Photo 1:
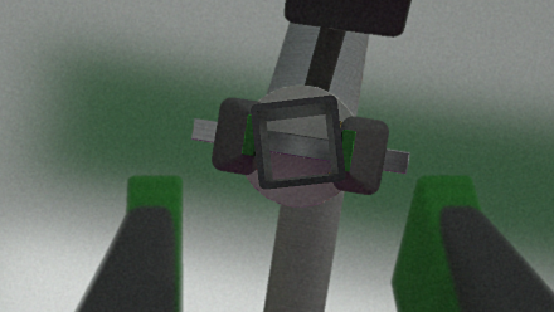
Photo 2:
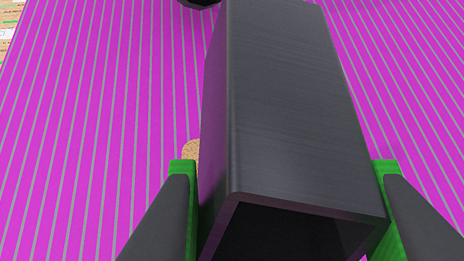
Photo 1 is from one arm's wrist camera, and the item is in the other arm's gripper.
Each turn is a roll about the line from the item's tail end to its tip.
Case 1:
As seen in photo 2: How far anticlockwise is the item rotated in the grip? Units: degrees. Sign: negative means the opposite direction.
-15.7

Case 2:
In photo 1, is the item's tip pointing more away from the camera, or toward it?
Toward

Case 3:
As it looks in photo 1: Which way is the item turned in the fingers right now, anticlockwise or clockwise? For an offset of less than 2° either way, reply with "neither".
Anticlockwise
